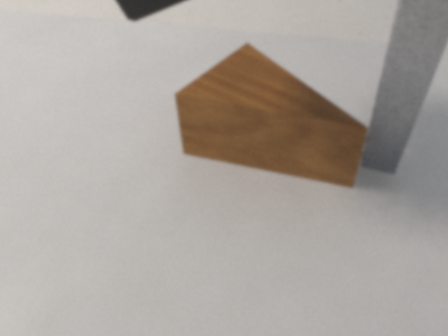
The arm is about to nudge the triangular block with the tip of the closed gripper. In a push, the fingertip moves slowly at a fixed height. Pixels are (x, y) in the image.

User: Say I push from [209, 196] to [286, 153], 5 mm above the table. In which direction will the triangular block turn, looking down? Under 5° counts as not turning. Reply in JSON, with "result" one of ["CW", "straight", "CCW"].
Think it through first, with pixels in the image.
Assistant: In the image, it goes mostly right.
The center of mass is at [258, 115]. Projected to the push's height, it's at [258, 135].
The push's line passes below the center of mass.
Pushing right, below the center of mass, turns it counterclockwise.
Answer: {"result": "CCW"}
